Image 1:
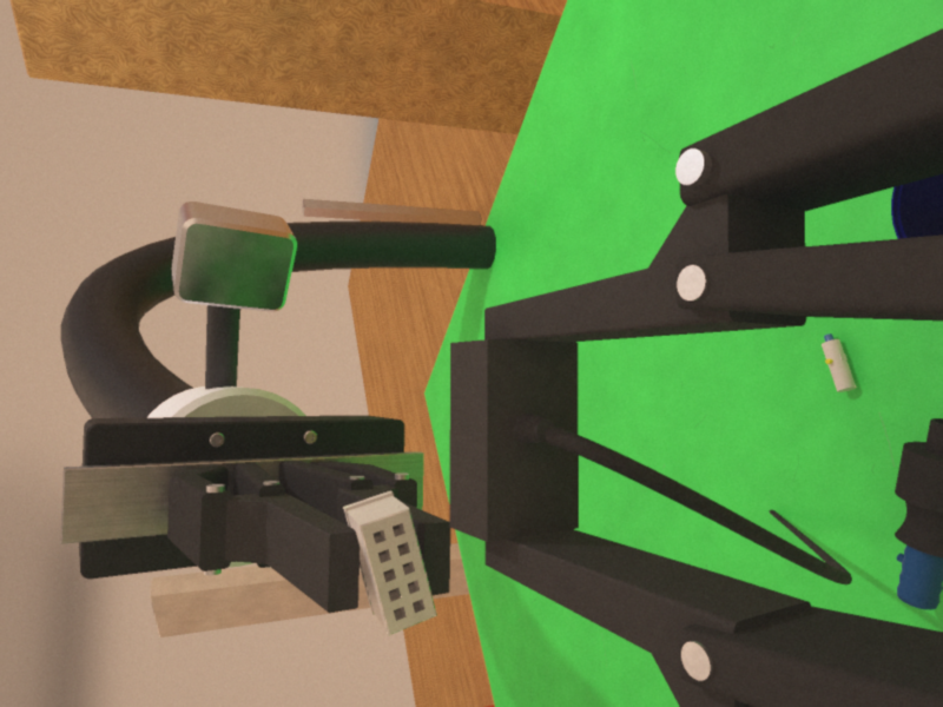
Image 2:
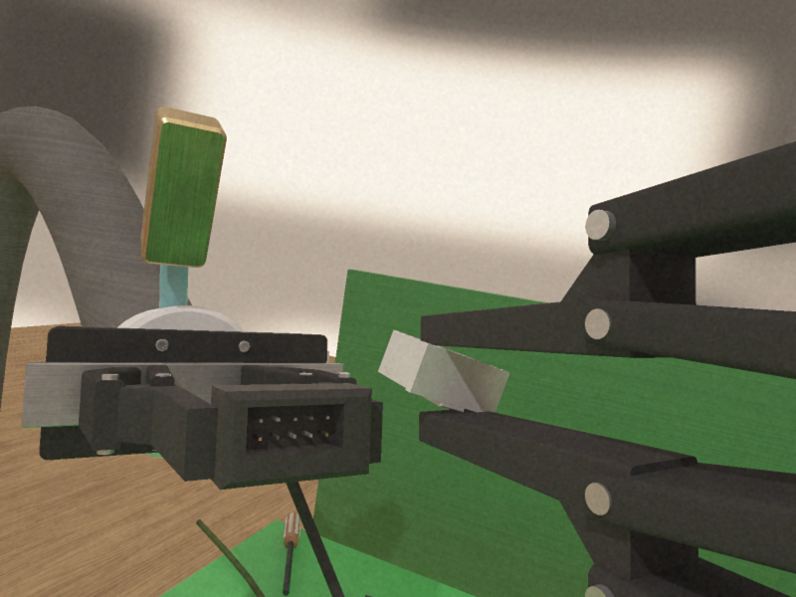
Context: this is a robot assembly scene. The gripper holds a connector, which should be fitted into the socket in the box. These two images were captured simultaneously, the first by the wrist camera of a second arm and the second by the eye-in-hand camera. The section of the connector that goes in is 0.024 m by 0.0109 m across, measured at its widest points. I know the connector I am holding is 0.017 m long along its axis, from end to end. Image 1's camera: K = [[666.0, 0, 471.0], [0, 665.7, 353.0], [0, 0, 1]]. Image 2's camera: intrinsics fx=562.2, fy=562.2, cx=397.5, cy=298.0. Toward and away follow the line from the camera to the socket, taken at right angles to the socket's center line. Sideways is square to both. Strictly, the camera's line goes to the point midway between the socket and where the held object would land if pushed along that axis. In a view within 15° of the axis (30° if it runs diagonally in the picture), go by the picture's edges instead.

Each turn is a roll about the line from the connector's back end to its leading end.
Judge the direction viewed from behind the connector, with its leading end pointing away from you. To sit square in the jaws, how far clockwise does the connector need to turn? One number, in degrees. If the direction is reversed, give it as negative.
-16.3
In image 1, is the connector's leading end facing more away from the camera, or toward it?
toward
